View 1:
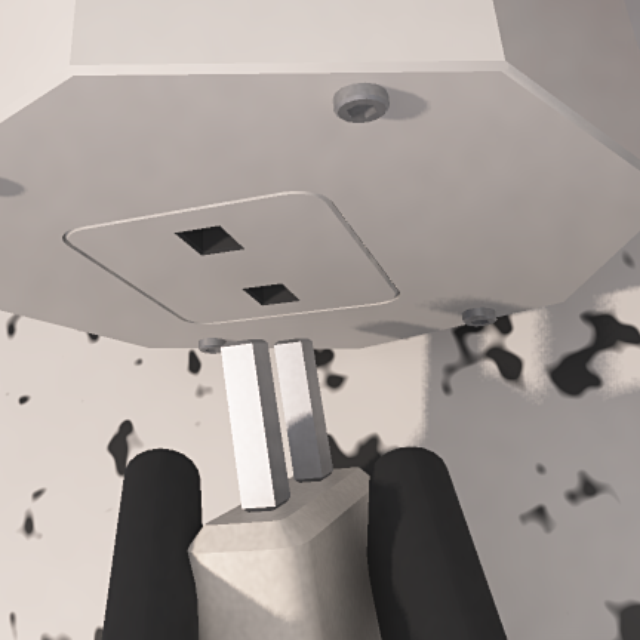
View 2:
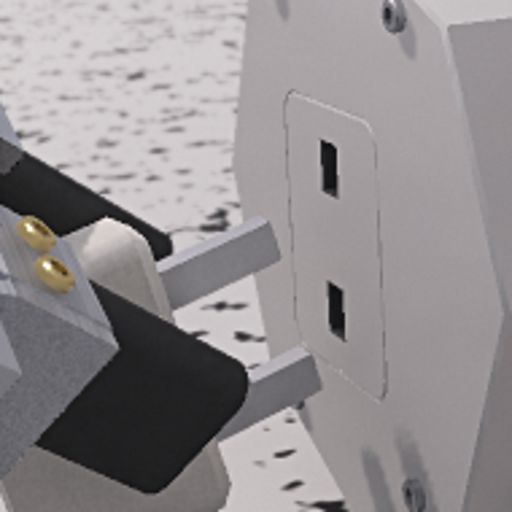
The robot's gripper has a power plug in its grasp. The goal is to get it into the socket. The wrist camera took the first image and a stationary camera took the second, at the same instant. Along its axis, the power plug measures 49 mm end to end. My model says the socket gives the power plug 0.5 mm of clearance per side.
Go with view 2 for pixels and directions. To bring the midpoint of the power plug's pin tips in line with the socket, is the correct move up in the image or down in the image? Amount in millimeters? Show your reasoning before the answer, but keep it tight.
Tip at (292, 302), socket at (332, 240)
Gap along the axis ≈ 7.2 mm
Pushed straight in, it lands at (336, 294)
Its miss has a component of 53.8 px down in the image
Scale that way ≈ 6.73 px/mm
Offset = 53.8 / 6.73 = 8.0 mm
So: 8.0 mm up

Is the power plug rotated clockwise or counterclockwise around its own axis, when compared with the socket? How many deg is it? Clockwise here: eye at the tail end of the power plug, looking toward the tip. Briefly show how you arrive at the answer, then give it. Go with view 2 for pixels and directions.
Across its tip, its midline runs from (265, 217) to (319, 384)
Matched to the socket, that would run from (265, 217) to (319, 385)
So it's rolled about 1° clockwise
So: 1 degree clockwise

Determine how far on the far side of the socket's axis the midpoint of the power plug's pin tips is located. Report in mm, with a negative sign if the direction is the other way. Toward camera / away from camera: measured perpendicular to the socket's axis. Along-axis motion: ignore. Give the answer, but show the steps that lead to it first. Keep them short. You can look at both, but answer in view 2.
View 2: tip at (292, 302), socket at (332, 240)
View 1: tip at (270, 340), socket at (243, 270)
Let g be the gap along the axis, d the offset away from view 2's camera, and s the offset downward in view 2
s ≈ 8.0 mm
In view 2 it looks 7.4 mm out along the axis: 0.93 g + 0.38 d - 0.01 s = 7.4
In view 1 it looks 3.4 mm across the axis (right is positive): -0.77 d + 0.63 s = 3.4
Solving: g = 7.2 mm, d = 2.1 mm
So: 2.1

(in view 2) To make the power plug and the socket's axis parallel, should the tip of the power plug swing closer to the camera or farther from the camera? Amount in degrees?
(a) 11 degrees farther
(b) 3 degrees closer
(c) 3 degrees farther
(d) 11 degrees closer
c

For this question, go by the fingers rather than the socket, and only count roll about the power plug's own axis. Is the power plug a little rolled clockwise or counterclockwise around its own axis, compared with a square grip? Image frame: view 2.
Counterclockwise

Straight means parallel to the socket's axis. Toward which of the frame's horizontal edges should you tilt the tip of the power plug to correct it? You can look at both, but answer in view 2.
Toward the bottom edge

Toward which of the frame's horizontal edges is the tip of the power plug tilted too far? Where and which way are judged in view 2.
Toward the top edge
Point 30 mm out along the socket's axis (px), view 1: (249, 522)
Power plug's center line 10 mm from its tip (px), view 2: (233, 331)
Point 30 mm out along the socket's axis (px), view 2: (140, 273)
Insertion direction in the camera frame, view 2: [0.92, -0.12, 0.37]
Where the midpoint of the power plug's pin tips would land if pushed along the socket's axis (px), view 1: (268, 288)
